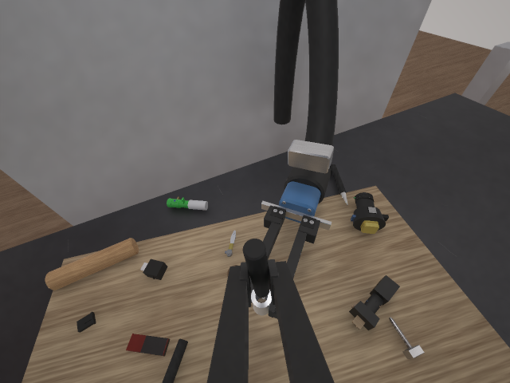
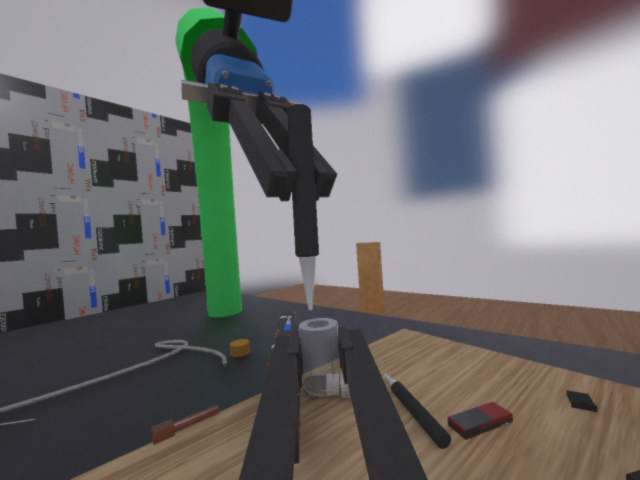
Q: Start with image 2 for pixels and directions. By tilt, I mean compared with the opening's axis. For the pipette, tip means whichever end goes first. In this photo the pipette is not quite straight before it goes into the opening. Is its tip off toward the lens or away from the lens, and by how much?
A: Toward the lens, 2°
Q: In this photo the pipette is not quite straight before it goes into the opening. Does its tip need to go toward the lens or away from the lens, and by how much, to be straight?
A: Away from the lens, 2°
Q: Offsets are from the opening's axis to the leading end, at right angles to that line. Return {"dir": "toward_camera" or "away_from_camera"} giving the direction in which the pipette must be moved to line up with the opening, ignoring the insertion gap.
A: {"dir": "toward_camera"}
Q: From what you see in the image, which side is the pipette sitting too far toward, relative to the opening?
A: The left
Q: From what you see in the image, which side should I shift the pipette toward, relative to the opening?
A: The right
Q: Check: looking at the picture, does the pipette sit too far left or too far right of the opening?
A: Too far left
